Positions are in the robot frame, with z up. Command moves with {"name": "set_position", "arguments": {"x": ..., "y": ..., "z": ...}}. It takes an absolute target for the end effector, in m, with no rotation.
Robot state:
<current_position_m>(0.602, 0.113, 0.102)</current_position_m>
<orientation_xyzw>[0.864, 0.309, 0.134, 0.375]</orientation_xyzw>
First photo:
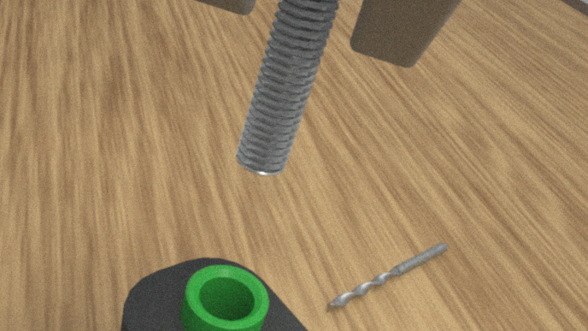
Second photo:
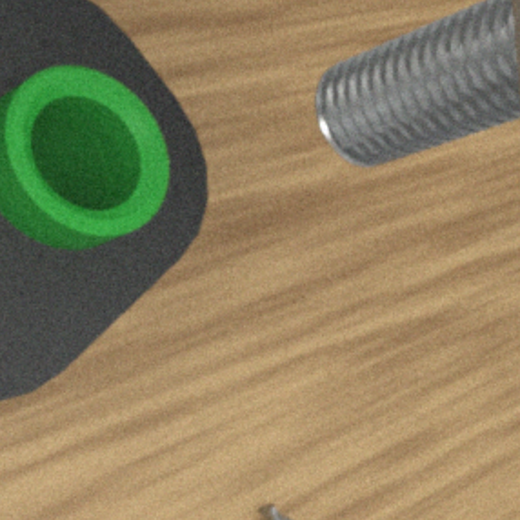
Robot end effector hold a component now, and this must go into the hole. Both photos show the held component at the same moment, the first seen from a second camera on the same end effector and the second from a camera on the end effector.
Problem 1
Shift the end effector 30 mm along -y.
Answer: {"name": "set_position", "arguments": {"x": 0.602, "y": 0.083, "z": 0.102}}

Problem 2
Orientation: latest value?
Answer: [0.864, 0.309, 0.134, 0.375]

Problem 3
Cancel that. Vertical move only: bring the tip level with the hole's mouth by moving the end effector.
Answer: {"name": "set_position", "arguments": {"x": 0.602, "y": 0.113, "z": 0.081}}
